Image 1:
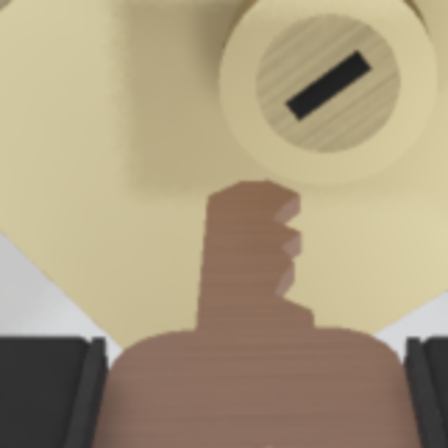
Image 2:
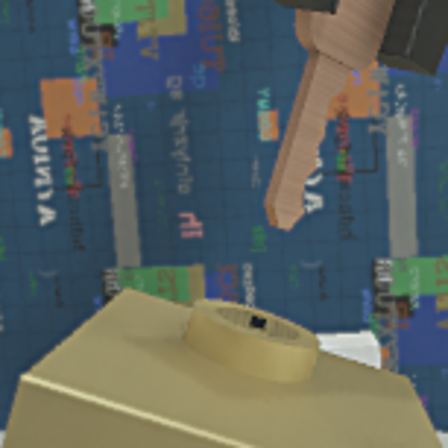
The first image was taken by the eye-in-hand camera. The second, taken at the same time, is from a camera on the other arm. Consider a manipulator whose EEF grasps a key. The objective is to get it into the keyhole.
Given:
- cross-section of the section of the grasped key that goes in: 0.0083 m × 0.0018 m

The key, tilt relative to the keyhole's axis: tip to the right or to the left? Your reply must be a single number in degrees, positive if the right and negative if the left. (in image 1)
-2
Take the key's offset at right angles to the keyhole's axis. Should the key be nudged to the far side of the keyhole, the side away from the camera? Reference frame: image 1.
No
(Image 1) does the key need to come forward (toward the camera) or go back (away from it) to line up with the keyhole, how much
forward, 3.1 mm
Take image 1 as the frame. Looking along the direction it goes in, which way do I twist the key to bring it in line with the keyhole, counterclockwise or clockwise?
Twist it 37° counterclockwise.
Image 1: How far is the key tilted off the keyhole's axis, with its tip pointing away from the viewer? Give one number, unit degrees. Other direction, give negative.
2
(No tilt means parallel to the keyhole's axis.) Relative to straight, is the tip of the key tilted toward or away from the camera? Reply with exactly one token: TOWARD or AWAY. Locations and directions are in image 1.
AWAY
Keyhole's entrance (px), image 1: (327, 86)
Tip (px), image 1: (256, 189)
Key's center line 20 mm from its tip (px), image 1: (256, 305)
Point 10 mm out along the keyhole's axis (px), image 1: (331, 126)
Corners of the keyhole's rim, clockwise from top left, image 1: (283, 102), (357, 48), (372, 69), (299, 122)
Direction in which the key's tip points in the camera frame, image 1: [0.00, -0.53, 0.84]
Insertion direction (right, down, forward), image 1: [0.03, -0.56, 0.83]
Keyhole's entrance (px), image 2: (258, 322)
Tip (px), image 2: (279, 227)
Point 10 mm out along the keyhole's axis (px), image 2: (277, 264)
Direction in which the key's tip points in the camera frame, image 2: [-0.29, 0.95, 0.13]
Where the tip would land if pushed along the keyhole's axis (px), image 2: (246, 329)
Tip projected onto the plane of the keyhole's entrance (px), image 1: (260, 116)
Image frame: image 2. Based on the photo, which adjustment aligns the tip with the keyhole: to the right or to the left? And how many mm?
Right, 1.4 mm
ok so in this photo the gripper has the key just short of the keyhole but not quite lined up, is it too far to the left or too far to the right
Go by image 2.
too far to the left
